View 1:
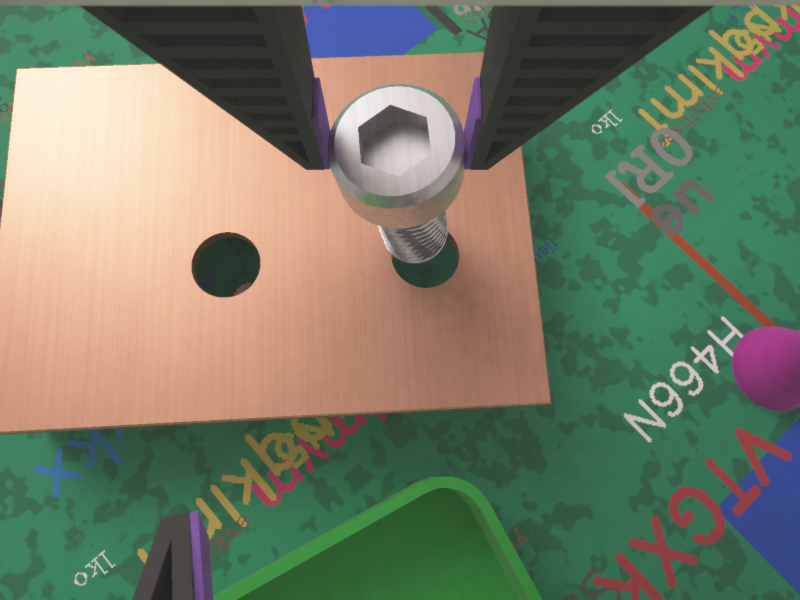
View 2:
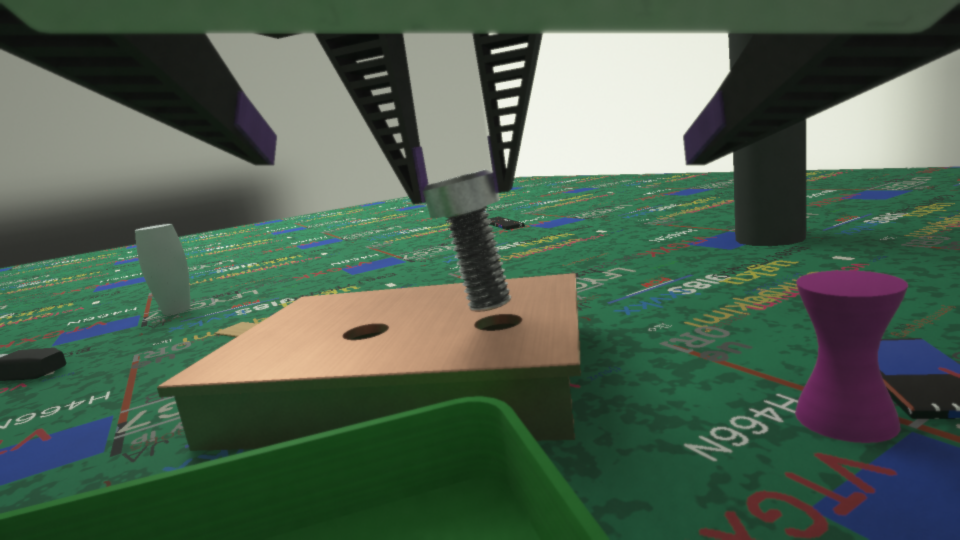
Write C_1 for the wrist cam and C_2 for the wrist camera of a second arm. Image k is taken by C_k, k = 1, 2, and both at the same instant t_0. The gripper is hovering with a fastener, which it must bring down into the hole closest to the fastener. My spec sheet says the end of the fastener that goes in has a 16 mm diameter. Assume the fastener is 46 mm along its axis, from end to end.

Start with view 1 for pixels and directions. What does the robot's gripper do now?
Tilt the fastener's tail end 7 deg to the right, pivoting on its leading end. Shift the fastener 3.2 mm to the right and 3.0 mm toward the viewer. Then slide it straight in.

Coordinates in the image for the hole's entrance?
(425,255)

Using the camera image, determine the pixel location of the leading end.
(415,234)

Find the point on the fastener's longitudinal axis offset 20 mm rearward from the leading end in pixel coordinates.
(407,200)

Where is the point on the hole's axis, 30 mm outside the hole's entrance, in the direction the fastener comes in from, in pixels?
(434,208)

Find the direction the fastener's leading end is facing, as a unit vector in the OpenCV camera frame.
[0.11, 0.27, 0.96]

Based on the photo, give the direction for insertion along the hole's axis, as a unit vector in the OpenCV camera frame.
[-0.02, 0.26, 0.97]

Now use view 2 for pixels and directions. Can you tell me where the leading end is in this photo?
(490,304)

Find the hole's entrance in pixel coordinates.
(498,322)

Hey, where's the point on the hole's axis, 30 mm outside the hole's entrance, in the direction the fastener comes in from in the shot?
(487,238)

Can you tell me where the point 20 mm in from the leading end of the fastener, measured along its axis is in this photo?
(476,250)

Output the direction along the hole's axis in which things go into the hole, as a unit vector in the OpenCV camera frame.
[0.13, 0.96, 0.23]

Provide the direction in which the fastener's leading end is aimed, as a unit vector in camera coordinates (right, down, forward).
[0.25, 0.95, 0.19]

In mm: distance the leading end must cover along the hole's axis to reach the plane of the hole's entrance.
5.5 mm

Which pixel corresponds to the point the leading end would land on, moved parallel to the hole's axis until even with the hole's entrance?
(492,319)

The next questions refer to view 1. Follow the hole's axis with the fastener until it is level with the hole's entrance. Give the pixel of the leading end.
(414,242)

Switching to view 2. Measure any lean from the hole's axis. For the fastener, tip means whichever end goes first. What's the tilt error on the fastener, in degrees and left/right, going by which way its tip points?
7° right
